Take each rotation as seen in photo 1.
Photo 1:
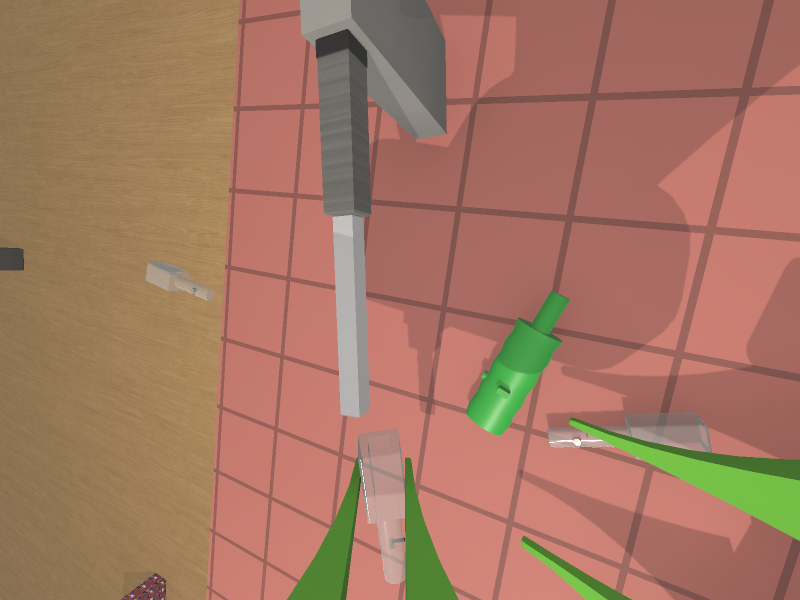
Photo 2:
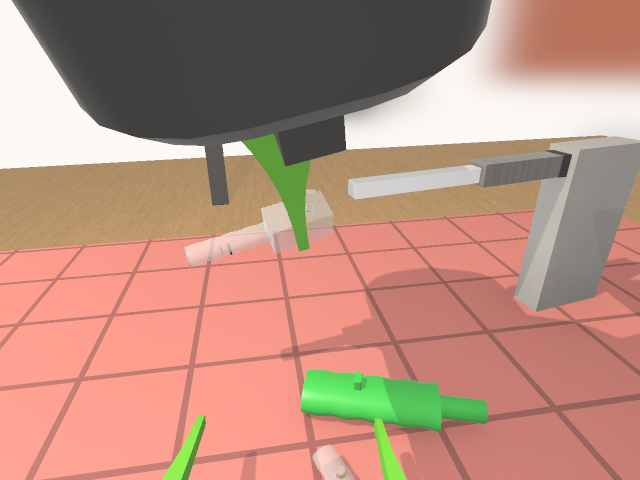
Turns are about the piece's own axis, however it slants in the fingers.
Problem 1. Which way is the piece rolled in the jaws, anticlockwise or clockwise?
anticlockwise
